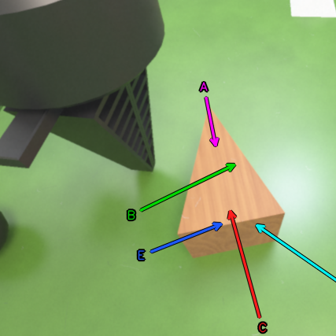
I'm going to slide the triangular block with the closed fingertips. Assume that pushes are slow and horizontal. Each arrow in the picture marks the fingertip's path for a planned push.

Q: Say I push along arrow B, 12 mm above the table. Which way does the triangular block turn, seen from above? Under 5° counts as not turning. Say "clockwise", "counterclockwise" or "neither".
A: clockwise
